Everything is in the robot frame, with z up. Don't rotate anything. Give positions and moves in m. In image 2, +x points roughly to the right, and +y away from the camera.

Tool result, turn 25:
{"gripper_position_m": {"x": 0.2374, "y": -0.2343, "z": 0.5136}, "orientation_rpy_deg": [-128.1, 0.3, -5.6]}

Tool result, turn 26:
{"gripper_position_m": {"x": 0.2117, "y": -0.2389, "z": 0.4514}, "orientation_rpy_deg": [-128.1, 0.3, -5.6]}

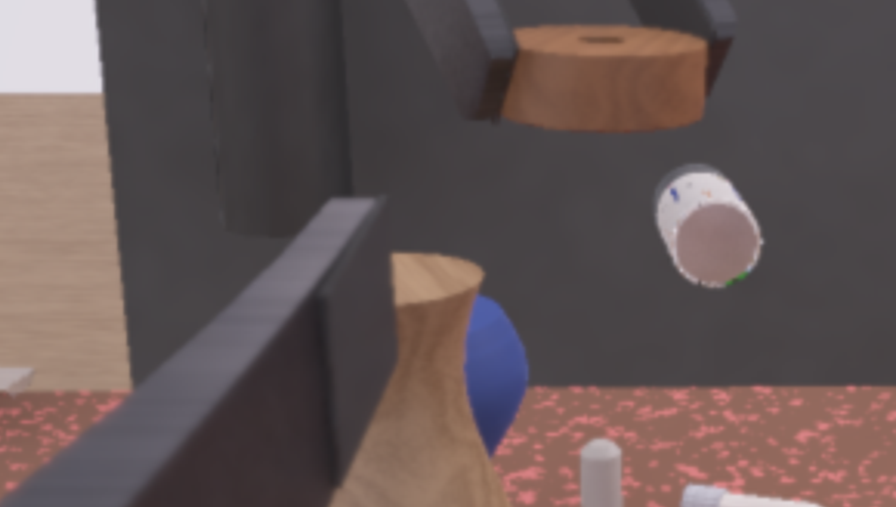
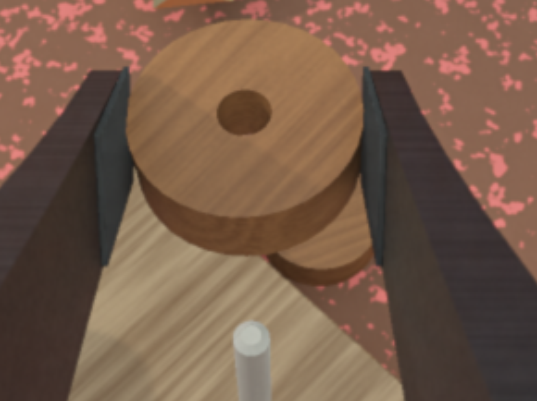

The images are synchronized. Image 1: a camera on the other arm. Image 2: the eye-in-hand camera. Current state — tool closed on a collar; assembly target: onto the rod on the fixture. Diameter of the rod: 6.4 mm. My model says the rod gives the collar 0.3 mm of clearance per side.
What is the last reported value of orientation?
[-128.1, 0.3, -5.6]

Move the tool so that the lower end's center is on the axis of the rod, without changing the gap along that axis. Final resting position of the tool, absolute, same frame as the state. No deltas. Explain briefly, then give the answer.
Now at {"x": 0.2117, "y": -0.2389, "z": 0.4514}
Move by {"x": -0.0013, "y": -0.0042, "z": 0.0000}
x: 0.2117 - 0.0013 = 0.2104
y: -0.2389 - 0.0042 = -0.2431
z: 0.4514 + 0.0000 = 0.4514
Answer: {"x": 0.2104, "y": -0.2431, "z": 0.4514}

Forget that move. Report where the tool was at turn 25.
{"x": 0.2374, "y": -0.2343, "z": 0.5136}
